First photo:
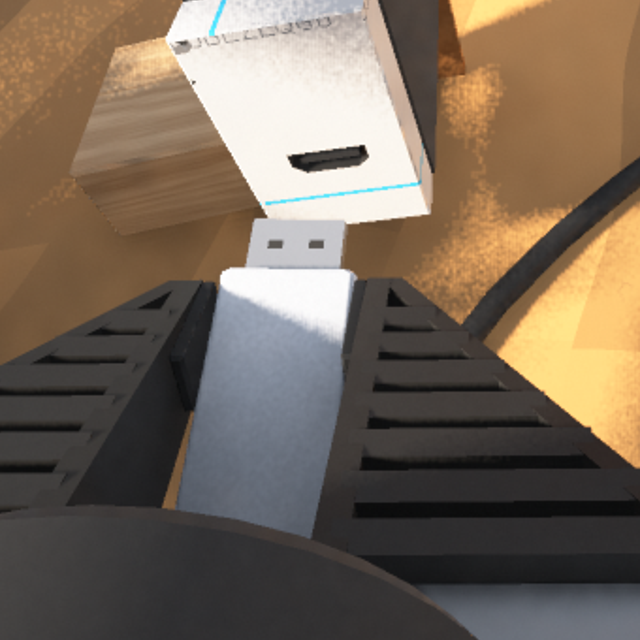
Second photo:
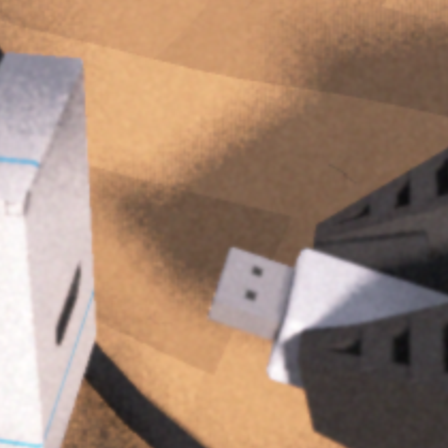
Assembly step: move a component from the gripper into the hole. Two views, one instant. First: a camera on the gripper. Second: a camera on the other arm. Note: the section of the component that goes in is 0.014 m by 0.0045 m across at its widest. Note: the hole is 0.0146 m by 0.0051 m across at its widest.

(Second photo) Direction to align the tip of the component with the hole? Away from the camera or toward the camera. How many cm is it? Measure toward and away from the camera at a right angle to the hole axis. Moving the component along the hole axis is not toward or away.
away, 0.42 cm
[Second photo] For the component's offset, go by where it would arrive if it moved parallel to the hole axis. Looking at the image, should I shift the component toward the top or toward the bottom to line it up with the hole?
Shift it toward the bottom of the image.
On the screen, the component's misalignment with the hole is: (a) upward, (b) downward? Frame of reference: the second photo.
(a) upward
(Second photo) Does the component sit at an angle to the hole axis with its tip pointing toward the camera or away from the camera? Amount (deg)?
toward, 6°
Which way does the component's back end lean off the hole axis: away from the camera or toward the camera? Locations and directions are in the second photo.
away
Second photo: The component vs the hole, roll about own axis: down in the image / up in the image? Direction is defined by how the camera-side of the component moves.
up
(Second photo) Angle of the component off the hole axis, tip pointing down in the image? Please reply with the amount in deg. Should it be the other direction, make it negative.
-12
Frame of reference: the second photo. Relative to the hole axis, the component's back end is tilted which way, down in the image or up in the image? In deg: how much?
down, 12°
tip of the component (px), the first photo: (302, 224)
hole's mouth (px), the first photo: (329, 159)
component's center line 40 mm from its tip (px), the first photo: (261, 513)
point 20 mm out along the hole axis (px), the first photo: (314, 249)
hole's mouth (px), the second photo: (68, 306)
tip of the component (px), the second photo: (217, 286)
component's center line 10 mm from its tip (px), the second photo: (291, 312)
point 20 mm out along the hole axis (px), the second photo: (214, 325)
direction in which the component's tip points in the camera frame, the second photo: [-0.94, -0.32, 0.15]
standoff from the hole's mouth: 2.02 cm
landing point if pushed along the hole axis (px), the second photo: (66, 268)
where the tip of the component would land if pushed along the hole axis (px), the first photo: (319, 134)
